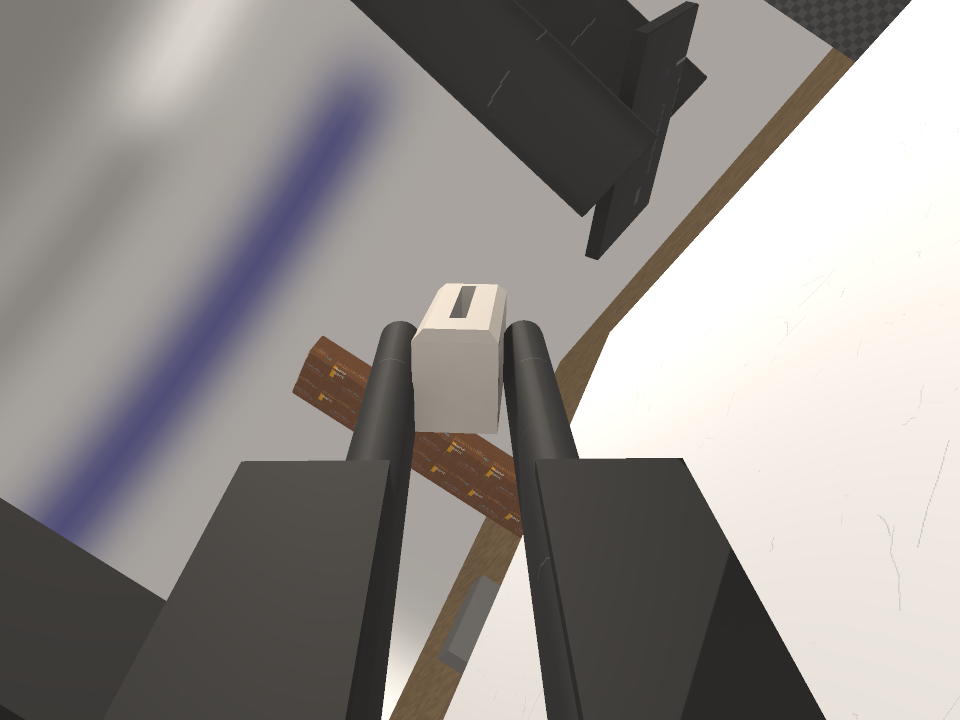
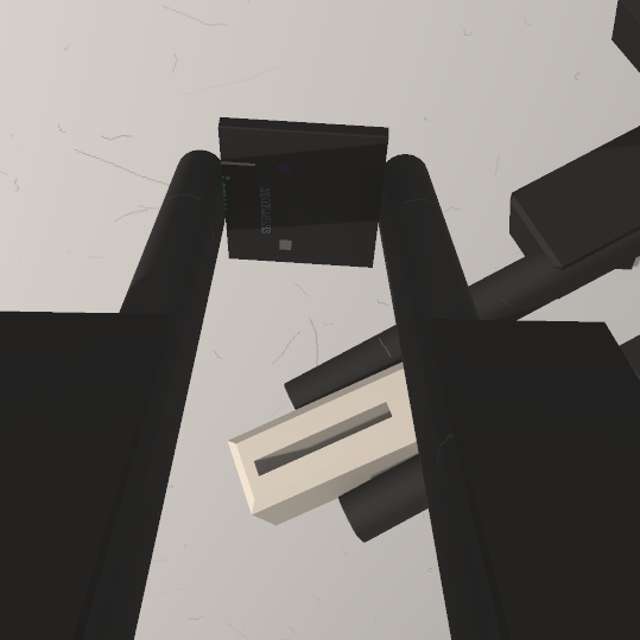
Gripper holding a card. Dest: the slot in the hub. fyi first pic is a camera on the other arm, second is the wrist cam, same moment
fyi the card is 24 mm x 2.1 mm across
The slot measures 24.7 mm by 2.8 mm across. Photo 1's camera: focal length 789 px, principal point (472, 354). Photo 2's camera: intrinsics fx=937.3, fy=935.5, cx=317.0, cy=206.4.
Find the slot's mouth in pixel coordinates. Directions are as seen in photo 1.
(463, 300)

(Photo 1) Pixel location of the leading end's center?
(618, 229)

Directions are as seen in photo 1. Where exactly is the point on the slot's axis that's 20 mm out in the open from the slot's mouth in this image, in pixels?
(464, 185)

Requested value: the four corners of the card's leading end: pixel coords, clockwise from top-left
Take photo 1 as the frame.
(636, 201), (648, 204), (597, 261), (584, 256)

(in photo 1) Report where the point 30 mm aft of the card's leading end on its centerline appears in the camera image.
(665, 31)

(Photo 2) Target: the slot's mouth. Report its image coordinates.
(322, 439)

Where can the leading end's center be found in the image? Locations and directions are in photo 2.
(301, 258)

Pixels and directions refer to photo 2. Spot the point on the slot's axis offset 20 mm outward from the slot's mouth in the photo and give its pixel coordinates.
(291, 412)

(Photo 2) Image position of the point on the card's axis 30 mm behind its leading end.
(303, 136)

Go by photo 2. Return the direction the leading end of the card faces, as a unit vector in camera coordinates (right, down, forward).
[-0.03, 0.63, 0.78]

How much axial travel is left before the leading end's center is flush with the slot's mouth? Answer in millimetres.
14 mm

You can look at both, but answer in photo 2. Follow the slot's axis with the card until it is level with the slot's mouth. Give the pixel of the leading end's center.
(321, 288)

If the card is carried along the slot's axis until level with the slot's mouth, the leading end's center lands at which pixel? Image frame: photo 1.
(613, 317)

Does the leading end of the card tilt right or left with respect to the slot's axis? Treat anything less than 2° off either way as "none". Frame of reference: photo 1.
Left

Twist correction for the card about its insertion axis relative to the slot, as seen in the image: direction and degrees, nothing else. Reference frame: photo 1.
counterclockwise 23°

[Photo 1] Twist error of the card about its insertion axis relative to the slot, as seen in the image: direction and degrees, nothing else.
clockwise 23°

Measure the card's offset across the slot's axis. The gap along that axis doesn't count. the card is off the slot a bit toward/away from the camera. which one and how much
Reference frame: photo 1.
toward, 9 mm

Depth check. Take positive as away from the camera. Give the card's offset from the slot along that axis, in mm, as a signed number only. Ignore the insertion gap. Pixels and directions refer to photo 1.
-9

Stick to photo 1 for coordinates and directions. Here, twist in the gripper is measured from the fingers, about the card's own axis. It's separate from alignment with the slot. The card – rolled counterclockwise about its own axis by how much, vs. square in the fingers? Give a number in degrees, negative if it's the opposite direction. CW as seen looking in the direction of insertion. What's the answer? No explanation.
-3

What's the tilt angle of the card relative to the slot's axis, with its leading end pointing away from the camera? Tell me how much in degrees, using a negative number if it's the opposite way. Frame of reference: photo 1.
19
